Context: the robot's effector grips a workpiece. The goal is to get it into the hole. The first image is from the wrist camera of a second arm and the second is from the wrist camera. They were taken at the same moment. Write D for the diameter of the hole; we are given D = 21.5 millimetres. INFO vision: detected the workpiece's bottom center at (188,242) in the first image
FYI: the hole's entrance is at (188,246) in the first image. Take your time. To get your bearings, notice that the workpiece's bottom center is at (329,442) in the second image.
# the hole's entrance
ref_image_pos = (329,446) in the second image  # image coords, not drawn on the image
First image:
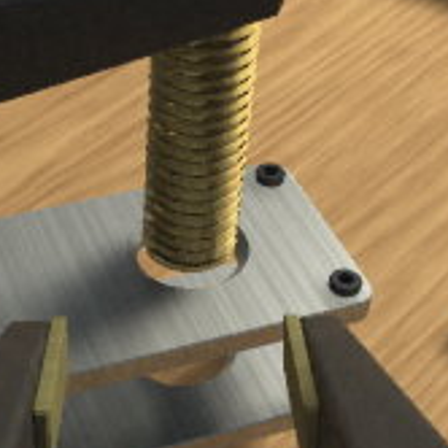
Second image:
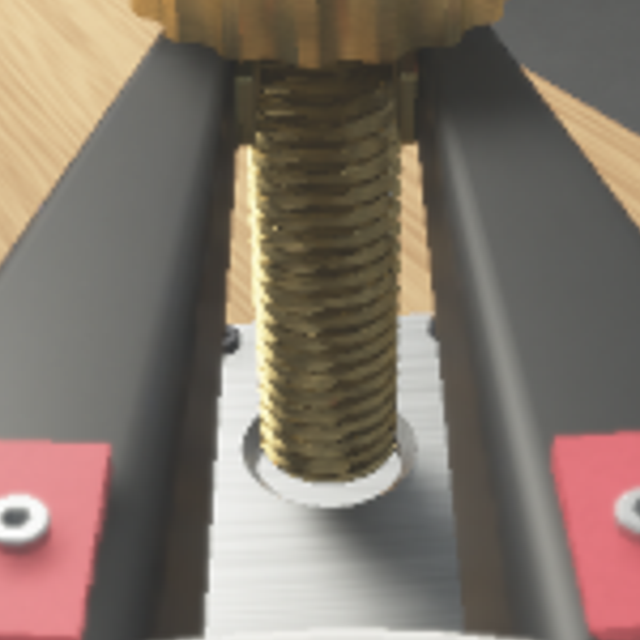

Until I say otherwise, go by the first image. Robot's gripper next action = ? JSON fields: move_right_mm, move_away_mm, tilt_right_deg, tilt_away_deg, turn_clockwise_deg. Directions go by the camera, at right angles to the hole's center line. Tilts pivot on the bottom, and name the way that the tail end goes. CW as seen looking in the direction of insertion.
{"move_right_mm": 0.0, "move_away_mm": 0.0, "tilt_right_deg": 0, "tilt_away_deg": 0, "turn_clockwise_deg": 0}
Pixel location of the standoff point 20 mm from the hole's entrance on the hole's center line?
(194,170)
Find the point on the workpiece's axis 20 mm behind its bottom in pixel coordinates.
(194,166)
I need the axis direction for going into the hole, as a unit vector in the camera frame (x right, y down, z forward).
[-0.05, 0.76, 0.64]
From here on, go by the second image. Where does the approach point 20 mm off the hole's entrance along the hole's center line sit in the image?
(327,341)
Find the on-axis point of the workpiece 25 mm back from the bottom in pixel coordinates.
(327,308)
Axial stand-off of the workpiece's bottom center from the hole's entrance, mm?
1 mm
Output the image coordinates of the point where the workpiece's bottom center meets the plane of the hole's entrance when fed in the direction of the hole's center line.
(329,446)
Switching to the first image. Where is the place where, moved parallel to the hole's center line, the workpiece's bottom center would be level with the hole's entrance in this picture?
(188,246)
